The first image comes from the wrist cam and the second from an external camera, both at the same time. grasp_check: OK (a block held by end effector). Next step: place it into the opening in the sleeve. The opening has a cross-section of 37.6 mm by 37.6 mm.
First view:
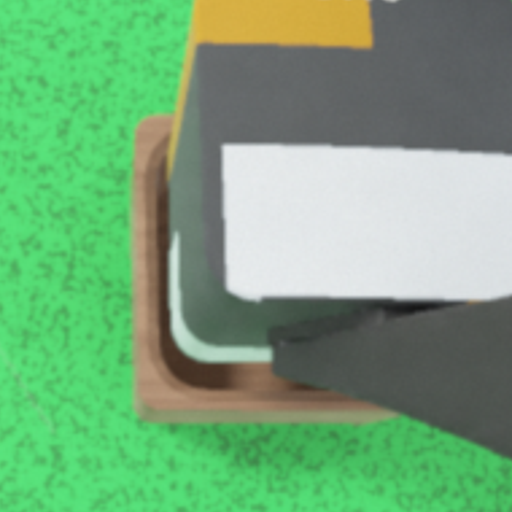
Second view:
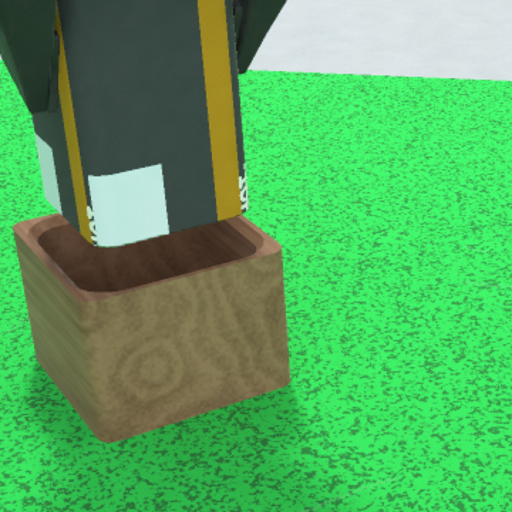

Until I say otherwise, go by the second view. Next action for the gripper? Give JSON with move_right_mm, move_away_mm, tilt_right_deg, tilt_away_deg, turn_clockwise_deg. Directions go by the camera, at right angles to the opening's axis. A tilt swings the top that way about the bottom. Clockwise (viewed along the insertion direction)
{"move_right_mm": -1.1, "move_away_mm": -0.8, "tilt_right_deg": 0, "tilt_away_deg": 0, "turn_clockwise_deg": 0}
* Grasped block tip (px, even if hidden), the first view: (292, 240)
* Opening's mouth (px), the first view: (287, 259)
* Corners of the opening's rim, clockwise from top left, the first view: (154, 134), (404, 139), (416, 390), (159, 389)
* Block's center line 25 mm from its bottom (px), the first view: (326, 194)
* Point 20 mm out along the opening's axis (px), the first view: (311, 228)
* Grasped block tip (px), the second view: (146, 203)
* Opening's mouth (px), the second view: (145, 236)
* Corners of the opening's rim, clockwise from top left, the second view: (27, 225), (191, 187), (267, 247), (90, 294)
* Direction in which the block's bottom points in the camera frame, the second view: [-0.01, 0.87, 0.50]
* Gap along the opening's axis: 7.2 mm
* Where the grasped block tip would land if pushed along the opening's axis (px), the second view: (150, 234)
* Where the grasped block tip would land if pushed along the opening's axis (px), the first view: (284, 250)
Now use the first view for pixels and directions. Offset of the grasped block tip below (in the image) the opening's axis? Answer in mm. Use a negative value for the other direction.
-1.3
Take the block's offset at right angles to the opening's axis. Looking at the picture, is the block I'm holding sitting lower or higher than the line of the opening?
higher
